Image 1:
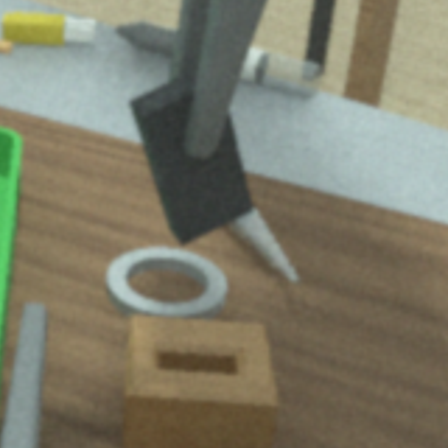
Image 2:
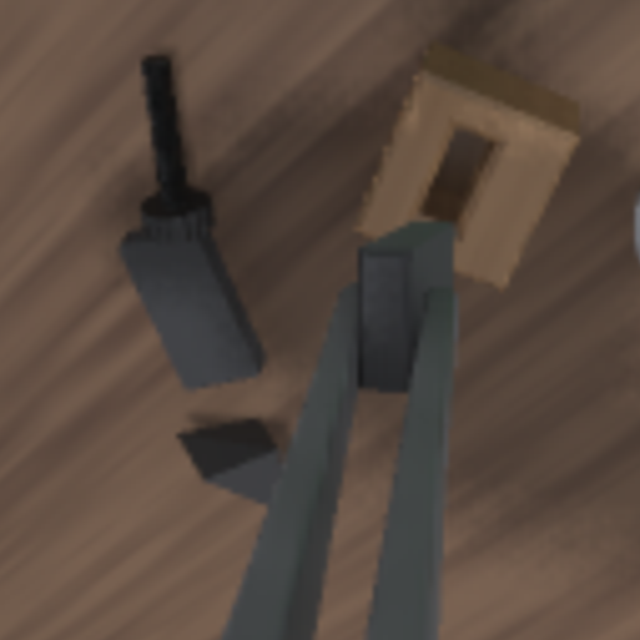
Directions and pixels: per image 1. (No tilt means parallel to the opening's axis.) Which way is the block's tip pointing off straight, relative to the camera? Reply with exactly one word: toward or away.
away
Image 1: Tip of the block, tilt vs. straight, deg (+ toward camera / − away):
-13.9°
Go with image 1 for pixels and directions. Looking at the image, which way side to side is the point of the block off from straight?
Right
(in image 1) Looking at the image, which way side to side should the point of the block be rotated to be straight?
Left
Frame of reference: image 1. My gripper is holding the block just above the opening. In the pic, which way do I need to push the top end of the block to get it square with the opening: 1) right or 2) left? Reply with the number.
1
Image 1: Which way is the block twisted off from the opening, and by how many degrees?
Counterclockwise, 23.1°
